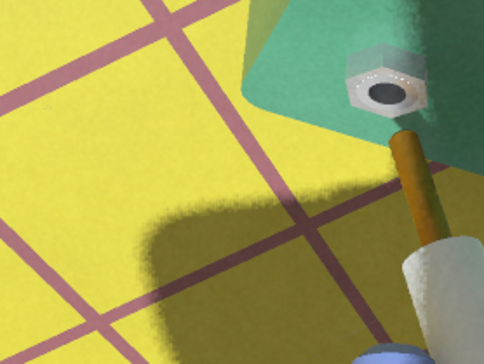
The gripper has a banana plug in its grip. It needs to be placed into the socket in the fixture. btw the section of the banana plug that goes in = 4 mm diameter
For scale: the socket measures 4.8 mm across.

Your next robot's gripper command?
Swing the banana plug's rear end 18.1 degrees to the left, pivoting on its tip. Shift the banana plug 2.1 mm to the left and 5.9 mm nearer to the camera. Then push it straight in.
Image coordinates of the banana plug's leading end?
(401, 135)
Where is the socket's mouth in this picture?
(387, 93)
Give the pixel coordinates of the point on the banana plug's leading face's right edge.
(412, 133)
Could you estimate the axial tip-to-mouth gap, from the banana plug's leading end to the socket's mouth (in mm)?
2.3 mm
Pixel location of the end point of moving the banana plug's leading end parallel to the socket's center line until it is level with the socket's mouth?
(402, 120)
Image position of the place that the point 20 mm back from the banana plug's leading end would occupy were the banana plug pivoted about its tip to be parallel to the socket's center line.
(396, 278)
